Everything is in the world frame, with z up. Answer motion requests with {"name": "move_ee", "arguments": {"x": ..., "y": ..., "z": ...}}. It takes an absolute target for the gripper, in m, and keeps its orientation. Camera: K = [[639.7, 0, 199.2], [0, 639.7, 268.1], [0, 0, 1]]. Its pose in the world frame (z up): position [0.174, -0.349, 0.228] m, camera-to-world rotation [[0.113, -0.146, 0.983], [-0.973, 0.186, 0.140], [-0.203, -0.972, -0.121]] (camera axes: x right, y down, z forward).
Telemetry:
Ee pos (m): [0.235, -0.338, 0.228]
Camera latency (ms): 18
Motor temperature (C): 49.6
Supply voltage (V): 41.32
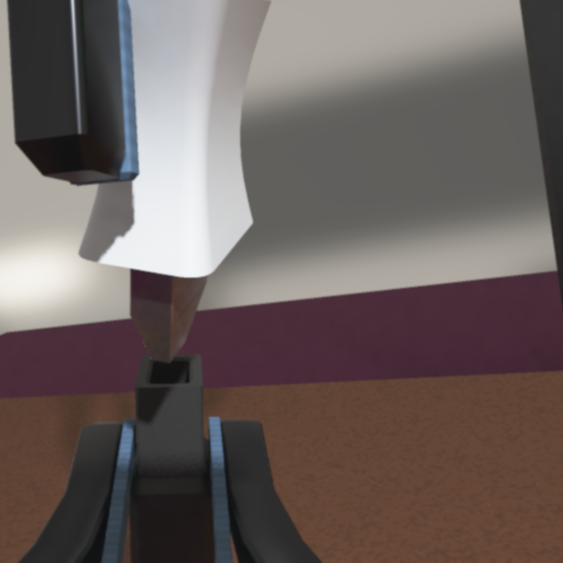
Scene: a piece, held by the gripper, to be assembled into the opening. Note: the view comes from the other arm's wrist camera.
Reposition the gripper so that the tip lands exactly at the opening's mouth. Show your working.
Now at [0.235, -0.338, 0.228]
Move by [0.031, 0.007, -0.011]
x: 0.235 + 0.031 = 0.266
y: -0.338 + 0.007 = -0.331
z: 0.228 - 0.011 = 0.217
Answer: {"name": "move_ee", "arguments": {"x": 0.266, "y": -0.331, "z": 0.217}}
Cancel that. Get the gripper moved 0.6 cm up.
{"name": "move_ee", "arguments": {"x": 0.235, "y": -0.338, "z": 0.234}}
